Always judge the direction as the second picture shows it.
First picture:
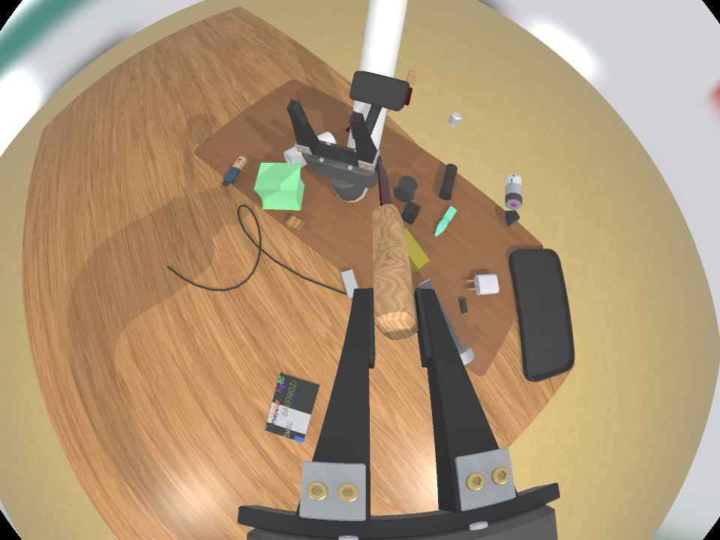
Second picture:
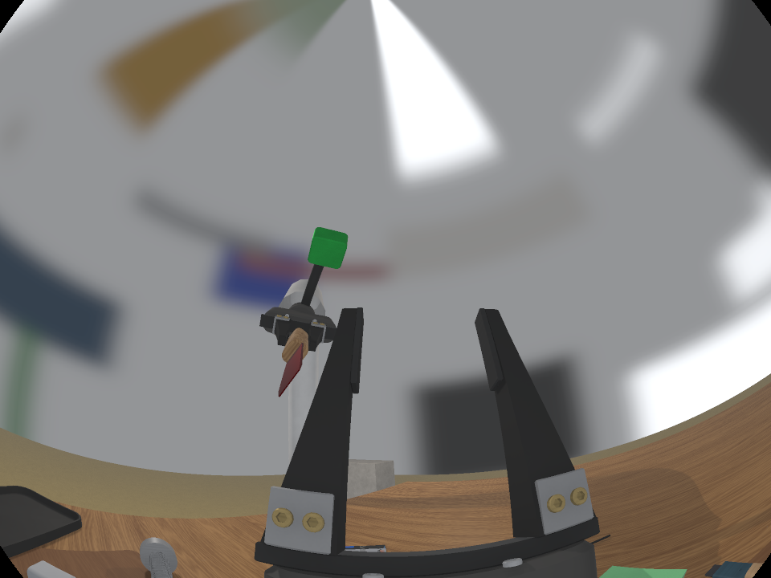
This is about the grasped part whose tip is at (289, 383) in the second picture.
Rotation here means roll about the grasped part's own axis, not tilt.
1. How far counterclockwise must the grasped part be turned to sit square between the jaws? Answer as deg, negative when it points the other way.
27
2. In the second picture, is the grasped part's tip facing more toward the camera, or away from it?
toward
